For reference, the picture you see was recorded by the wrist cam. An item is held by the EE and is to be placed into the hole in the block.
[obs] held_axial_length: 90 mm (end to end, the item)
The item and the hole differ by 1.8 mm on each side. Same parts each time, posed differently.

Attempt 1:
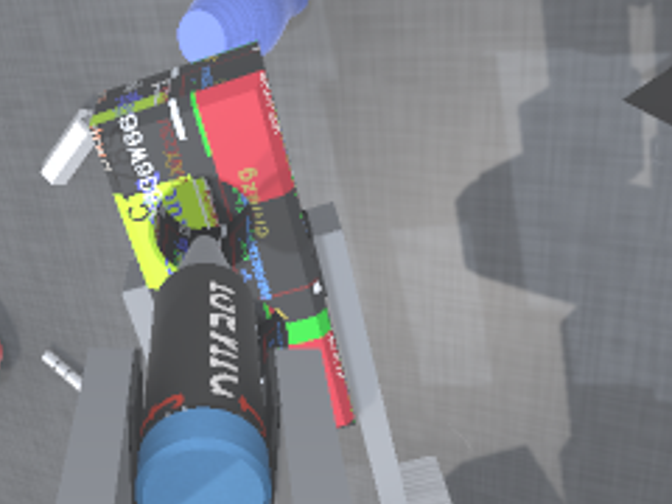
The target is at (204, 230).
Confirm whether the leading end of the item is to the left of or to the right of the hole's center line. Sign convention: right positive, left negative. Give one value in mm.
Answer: 0.0
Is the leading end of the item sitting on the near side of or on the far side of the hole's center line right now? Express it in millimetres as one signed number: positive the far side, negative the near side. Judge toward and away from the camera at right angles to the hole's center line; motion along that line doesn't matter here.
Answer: 0.0
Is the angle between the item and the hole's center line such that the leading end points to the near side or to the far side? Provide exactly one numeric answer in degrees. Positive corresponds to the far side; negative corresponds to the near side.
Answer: 0

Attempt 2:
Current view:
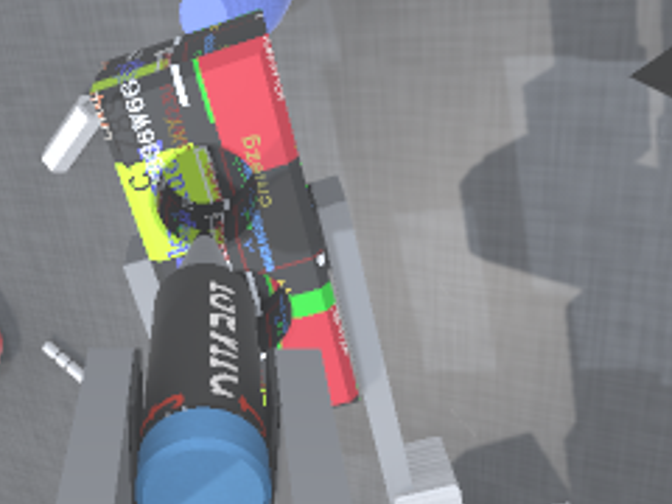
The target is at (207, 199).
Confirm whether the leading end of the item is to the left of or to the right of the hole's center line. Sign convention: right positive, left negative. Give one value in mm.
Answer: -0.5
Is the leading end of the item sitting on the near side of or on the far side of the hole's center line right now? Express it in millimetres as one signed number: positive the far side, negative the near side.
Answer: 6.3
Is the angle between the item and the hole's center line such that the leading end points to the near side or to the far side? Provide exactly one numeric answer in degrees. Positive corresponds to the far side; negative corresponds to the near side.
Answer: 0

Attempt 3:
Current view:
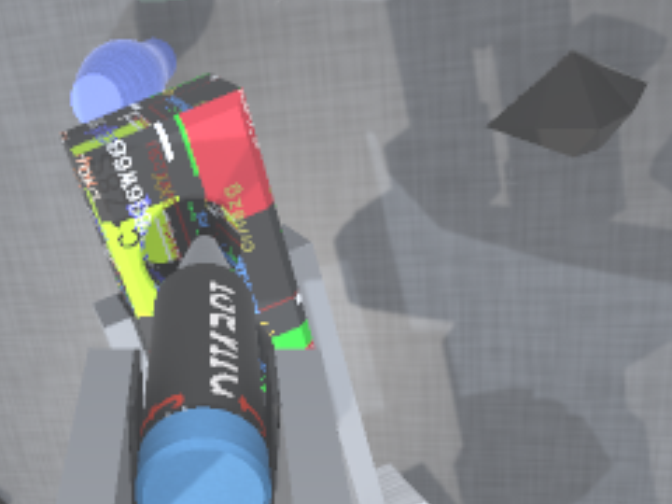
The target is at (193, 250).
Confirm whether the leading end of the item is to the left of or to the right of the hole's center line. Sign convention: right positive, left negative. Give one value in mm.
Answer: 2.2
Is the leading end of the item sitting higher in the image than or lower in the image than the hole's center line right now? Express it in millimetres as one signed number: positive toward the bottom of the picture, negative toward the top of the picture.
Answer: -4.3
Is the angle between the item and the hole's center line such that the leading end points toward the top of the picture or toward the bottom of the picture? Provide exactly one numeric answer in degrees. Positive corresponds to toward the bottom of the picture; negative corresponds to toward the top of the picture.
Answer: -7

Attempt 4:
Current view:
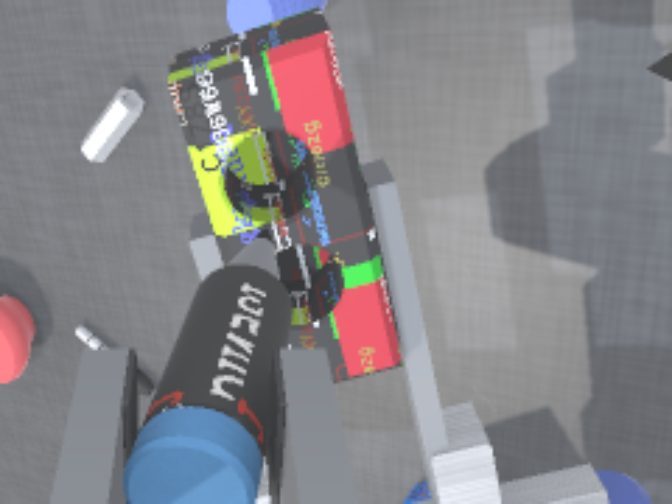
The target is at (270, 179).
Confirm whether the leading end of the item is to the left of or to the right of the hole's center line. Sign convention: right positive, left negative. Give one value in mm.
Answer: -2.7
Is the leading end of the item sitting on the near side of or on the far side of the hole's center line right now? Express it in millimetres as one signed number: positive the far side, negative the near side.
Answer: 1.9

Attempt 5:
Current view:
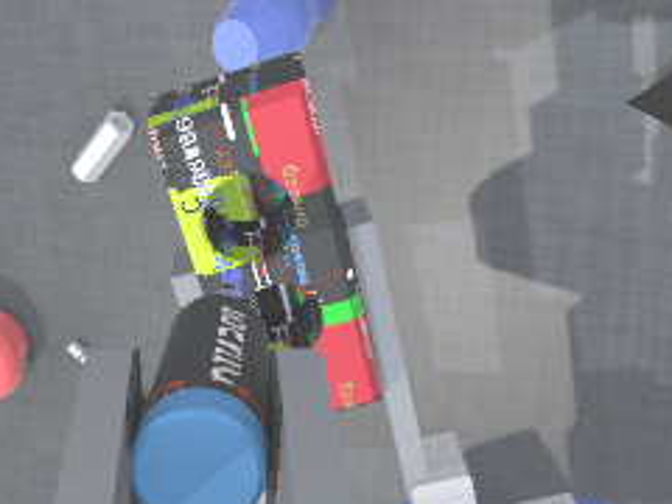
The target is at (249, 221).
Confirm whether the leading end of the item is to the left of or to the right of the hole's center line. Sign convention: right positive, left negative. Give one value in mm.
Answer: -6.1
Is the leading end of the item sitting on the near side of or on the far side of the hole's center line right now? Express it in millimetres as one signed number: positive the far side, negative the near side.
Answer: 5.5
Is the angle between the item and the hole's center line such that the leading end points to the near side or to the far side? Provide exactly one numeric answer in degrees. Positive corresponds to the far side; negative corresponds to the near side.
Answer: 11

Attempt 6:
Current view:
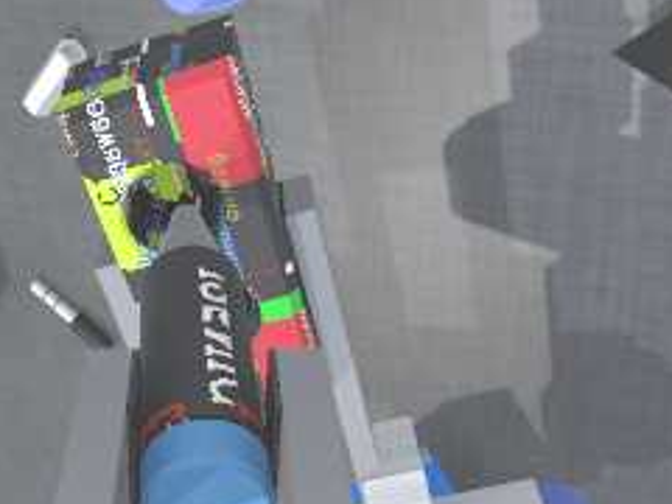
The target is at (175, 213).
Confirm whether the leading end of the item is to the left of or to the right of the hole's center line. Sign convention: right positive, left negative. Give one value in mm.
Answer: 1.8
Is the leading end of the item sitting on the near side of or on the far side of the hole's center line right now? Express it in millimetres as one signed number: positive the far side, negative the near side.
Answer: -4.6
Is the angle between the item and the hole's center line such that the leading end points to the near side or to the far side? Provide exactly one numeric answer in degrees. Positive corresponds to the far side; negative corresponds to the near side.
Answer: 0

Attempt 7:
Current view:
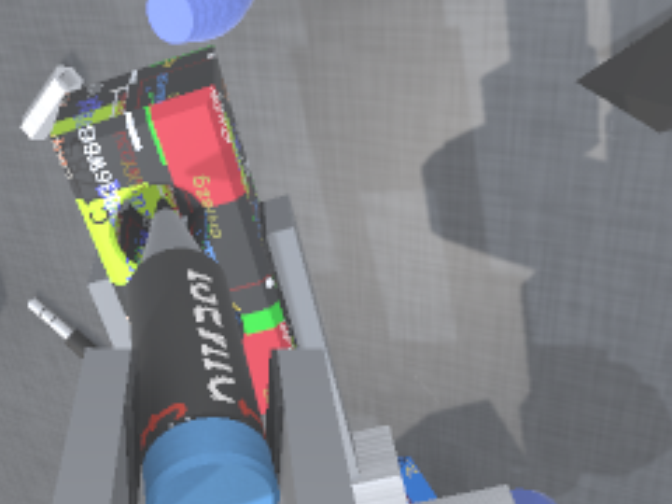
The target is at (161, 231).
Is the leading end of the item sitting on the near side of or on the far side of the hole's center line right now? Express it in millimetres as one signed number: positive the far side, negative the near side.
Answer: -12.8

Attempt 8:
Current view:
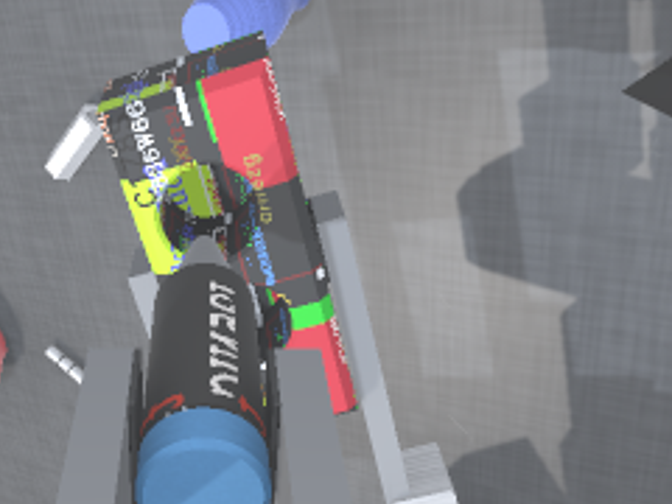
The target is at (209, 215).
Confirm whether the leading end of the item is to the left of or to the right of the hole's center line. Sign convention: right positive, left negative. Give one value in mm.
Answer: -1.1
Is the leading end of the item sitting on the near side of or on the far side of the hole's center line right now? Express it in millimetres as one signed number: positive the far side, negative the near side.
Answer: 1.2
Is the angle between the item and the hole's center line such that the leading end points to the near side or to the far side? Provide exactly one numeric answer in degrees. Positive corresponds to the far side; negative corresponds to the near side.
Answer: 0
